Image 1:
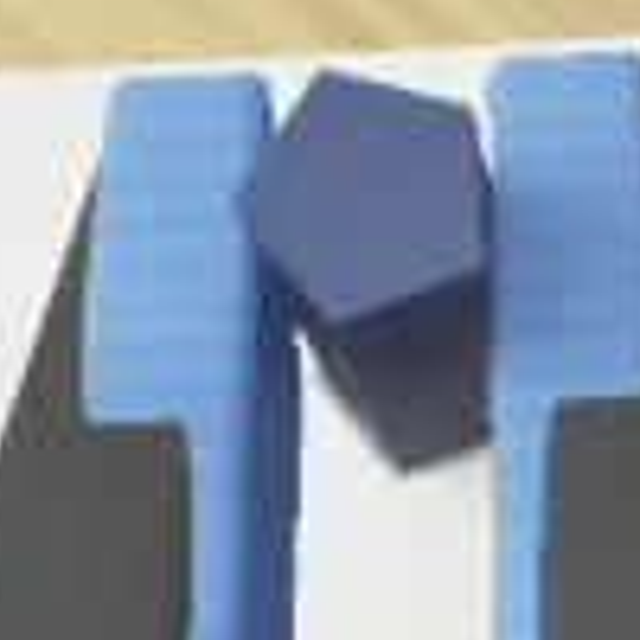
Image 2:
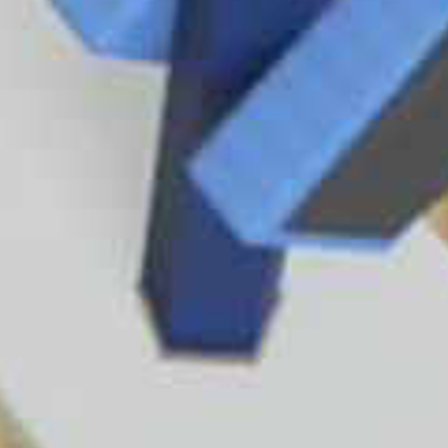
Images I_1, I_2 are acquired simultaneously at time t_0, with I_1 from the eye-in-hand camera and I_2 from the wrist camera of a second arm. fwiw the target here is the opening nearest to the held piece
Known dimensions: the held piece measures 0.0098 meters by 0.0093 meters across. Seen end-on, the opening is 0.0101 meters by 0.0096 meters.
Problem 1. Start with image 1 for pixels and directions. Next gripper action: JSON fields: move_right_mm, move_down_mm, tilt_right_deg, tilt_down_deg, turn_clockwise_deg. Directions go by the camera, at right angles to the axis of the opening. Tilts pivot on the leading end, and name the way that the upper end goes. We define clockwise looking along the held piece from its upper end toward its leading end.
{"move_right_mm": 0.0, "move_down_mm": -0.1, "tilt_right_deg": 0, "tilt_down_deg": 1, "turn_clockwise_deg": 0}
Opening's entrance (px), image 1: x=430, y=370
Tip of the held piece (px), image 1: x=430, y=371
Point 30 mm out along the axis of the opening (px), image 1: x=395, y=282
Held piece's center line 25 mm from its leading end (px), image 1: x=403, y=295
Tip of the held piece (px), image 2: x=209, y=301
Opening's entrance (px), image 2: x=208, y=303
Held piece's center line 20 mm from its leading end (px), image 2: x=235, y=141
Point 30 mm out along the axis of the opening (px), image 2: x=253, y=55
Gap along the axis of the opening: 0.2 mm
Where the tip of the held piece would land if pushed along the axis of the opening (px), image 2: x=209, y=303
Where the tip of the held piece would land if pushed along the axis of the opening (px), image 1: x=430, y=372
